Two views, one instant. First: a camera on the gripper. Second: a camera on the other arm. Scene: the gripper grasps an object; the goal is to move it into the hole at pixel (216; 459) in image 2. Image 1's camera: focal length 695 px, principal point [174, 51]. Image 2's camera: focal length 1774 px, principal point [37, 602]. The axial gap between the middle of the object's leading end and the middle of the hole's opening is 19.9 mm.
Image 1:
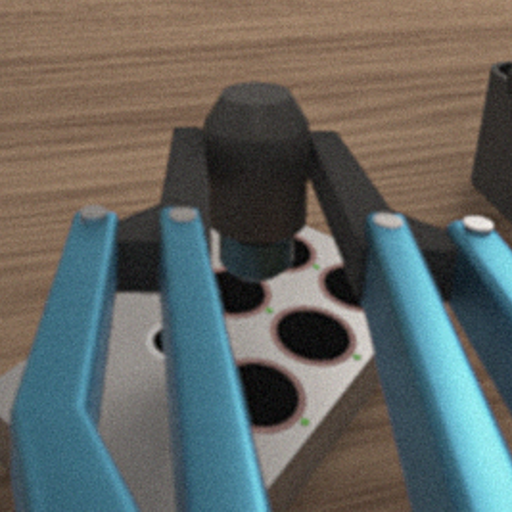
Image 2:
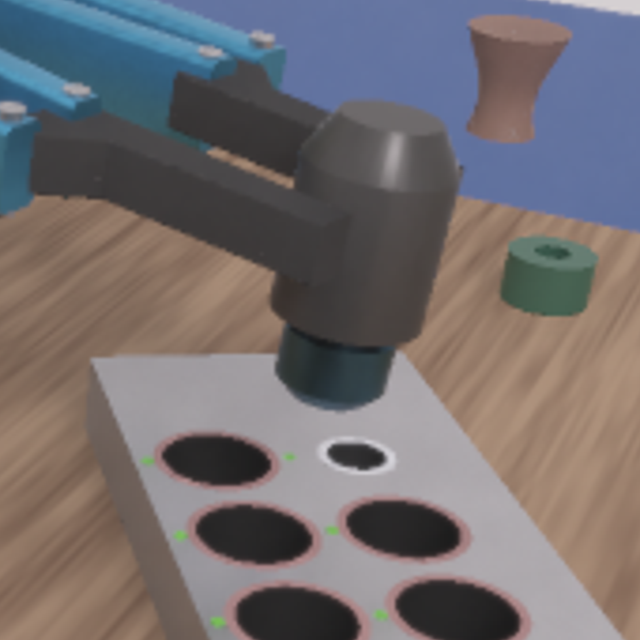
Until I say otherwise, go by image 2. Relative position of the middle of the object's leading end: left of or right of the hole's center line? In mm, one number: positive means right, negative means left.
17
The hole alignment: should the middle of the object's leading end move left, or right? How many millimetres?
left, 17 mm
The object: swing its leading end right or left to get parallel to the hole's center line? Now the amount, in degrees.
right, 4°
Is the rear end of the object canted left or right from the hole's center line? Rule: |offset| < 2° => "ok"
right
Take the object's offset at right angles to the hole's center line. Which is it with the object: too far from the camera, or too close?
Too close to the camera, 11 mm.
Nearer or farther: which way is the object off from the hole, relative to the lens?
Nearer
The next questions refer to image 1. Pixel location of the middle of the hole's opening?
[258, 393]
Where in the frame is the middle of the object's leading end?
[255, 267]
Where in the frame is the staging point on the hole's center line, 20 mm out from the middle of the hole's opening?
[263, 322]
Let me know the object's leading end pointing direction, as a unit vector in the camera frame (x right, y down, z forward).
[0.03, 0.96, 0.27]
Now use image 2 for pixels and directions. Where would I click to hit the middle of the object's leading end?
[326, 393]
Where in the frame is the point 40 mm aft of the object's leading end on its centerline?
[383, 152]
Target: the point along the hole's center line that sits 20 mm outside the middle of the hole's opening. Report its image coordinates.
[229, 354]
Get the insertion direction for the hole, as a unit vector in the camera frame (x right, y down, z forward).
[-0.05, 0.84, 0.54]
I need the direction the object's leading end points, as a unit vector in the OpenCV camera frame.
[-0.13, 0.84, 0.53]
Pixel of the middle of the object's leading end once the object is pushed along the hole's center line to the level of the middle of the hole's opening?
[309, 500]
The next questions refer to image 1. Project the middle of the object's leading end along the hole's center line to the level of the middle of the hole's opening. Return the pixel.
[250, 332]
